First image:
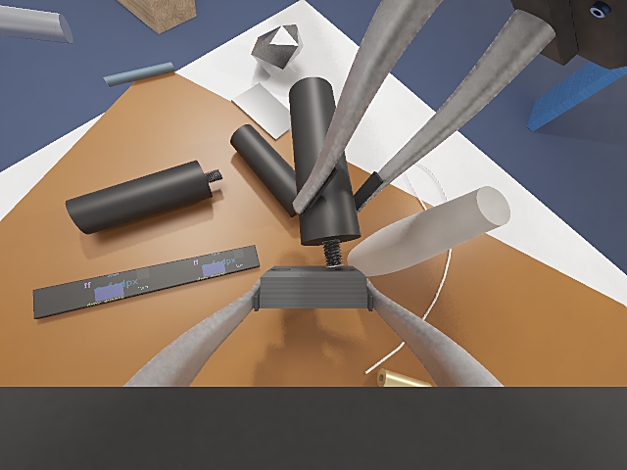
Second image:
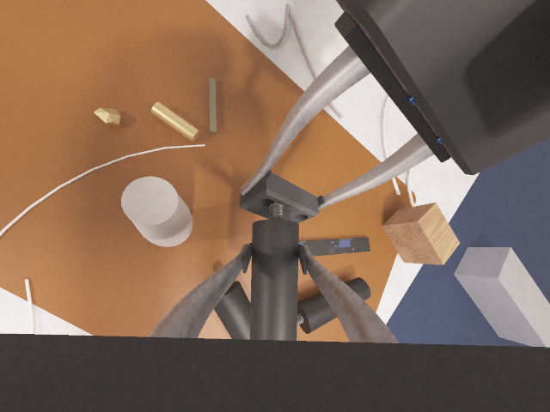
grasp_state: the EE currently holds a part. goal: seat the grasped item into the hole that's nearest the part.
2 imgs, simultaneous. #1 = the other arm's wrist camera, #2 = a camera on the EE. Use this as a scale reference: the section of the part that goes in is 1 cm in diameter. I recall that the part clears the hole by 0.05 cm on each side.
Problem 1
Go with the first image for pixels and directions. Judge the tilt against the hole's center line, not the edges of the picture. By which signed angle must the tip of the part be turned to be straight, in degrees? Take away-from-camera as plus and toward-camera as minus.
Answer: +8°
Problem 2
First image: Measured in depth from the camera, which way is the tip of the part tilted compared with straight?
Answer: Toward the camera
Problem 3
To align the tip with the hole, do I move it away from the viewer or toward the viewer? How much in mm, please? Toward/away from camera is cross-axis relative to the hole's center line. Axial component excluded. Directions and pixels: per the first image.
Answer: 3.9 mm away
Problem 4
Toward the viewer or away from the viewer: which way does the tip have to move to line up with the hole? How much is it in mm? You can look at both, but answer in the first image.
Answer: 3.9 mm away
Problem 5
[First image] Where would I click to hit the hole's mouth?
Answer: (344, 269)
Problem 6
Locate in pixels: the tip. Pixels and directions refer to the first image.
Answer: (334, 267)
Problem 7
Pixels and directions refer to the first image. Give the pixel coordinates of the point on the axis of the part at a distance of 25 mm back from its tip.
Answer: (328, 221)
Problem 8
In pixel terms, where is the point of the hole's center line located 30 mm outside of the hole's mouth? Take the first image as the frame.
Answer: (344, 214)
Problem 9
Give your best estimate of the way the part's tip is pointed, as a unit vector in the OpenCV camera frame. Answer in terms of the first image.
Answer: [0.12, 0.98, -0.16]
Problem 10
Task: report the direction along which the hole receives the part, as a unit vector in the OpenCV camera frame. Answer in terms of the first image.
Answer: [0.00, 1.00, -0.02]
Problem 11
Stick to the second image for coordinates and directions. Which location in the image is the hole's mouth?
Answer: (267, 202)
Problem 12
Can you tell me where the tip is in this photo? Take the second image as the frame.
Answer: (276, 205)
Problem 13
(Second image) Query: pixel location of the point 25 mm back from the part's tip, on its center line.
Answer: (275, 240)
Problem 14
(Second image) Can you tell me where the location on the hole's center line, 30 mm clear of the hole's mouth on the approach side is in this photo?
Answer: (265, 242)
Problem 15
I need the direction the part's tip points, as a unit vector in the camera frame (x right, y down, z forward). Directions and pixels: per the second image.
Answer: [0.02, -0.95, 0.32]
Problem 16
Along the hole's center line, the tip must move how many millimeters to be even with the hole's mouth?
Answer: 1.6 mm
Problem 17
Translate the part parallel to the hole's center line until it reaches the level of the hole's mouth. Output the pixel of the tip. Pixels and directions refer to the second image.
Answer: (276, 203)
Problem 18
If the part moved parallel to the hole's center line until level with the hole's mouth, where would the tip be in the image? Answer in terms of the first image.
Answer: (334, 270)
